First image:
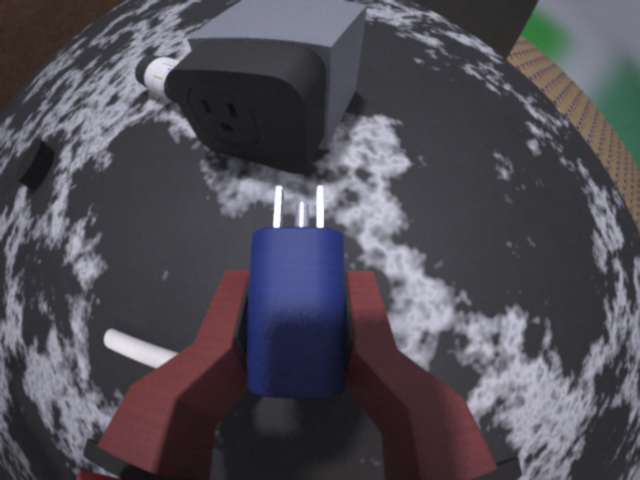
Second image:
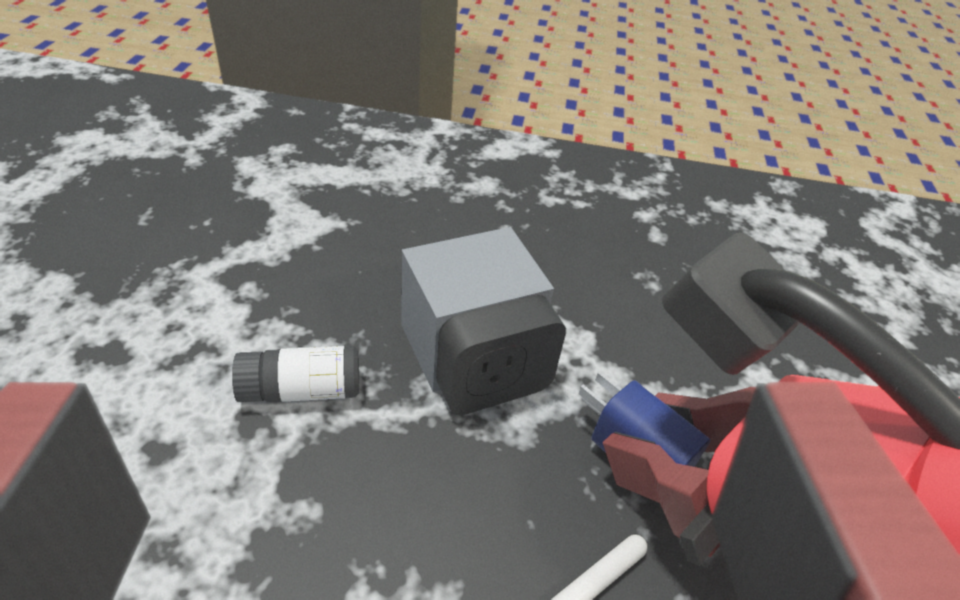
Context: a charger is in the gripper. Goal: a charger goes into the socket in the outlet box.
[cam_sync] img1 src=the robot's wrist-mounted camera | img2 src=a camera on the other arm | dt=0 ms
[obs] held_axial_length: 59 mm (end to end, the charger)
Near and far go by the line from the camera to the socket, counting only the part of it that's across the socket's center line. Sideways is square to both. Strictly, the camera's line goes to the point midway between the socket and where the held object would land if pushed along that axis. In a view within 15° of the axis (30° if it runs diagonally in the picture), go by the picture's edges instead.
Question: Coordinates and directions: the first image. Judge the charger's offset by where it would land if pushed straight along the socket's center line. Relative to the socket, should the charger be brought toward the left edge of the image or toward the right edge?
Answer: It should be brought toward the left edge.
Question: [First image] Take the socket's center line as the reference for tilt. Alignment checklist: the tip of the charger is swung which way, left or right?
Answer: left
